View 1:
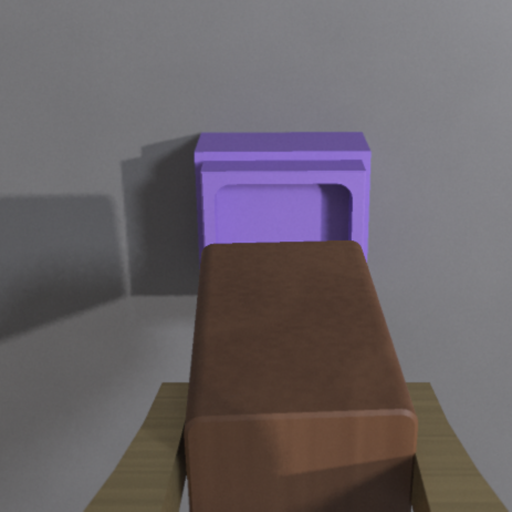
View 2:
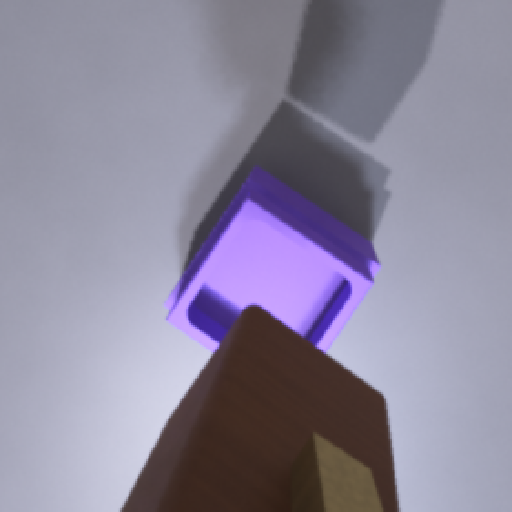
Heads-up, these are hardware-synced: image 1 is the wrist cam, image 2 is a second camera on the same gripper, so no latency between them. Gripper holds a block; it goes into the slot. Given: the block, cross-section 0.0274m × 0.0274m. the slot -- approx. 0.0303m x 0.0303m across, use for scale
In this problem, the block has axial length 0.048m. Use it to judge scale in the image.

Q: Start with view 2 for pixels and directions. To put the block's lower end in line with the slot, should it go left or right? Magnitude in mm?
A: Left, 4 mm
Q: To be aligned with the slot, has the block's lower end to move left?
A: Yes
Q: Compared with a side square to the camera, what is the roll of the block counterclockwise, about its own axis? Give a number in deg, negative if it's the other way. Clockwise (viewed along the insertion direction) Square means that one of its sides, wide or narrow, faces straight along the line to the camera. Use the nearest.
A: -21.8
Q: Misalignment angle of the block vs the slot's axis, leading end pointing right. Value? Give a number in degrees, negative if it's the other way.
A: 4.2
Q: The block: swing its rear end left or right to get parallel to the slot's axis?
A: Right
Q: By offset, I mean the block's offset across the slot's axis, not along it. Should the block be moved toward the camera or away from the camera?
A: toward the camera
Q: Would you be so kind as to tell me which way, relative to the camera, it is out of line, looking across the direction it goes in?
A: Away from the camera
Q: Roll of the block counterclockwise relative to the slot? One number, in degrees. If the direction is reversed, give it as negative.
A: 0.0
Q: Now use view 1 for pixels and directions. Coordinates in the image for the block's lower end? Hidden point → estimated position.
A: (282, 311)
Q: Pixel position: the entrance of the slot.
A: (283, 249)
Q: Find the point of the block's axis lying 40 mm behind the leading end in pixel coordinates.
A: (297, 461)
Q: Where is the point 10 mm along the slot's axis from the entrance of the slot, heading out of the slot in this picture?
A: (284, 266)
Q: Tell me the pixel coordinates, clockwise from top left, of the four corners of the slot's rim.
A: (213, 184), (353, 183), (349, 309), (218, 311)
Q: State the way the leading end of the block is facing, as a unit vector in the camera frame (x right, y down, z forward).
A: [-0.06, -0.42, 0.91]
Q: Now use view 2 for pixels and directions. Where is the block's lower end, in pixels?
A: (274, 414)
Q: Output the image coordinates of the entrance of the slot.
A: (268, 301)
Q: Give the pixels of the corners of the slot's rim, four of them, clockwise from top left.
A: (250, 213), (357, 285), (286, 390), (180, 317)
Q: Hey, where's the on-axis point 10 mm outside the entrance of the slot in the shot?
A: (265, 320)
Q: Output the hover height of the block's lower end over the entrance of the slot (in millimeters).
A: 40 mm
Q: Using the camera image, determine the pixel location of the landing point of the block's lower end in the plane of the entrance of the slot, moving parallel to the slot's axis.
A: (283, 308)
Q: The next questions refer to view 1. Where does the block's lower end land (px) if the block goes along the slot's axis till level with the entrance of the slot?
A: (280, 232)
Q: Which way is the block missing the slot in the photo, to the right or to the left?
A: It's missing it to the left.
